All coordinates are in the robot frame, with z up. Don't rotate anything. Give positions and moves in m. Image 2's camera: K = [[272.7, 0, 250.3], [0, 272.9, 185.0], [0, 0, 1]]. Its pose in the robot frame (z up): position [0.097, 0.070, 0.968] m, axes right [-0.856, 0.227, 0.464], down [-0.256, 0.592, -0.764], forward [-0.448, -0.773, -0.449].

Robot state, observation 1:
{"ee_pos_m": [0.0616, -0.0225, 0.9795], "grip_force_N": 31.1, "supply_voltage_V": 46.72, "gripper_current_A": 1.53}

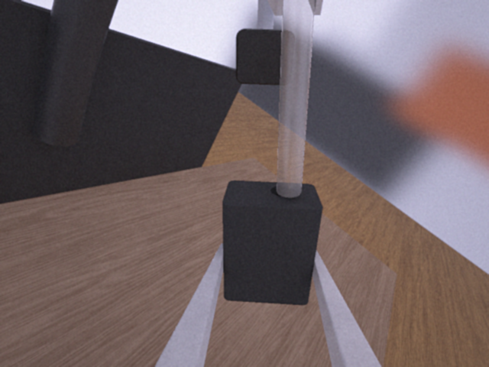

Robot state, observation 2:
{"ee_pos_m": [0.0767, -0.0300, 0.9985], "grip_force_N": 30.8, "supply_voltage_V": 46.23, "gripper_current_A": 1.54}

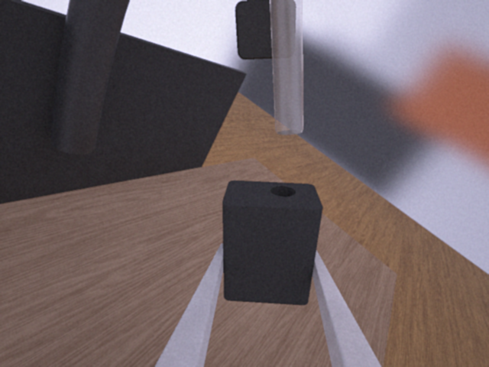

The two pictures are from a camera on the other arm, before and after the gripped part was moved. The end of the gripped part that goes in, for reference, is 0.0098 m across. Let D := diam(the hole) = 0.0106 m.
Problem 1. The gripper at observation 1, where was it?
[0.0616, -0.0225, 0.9795]
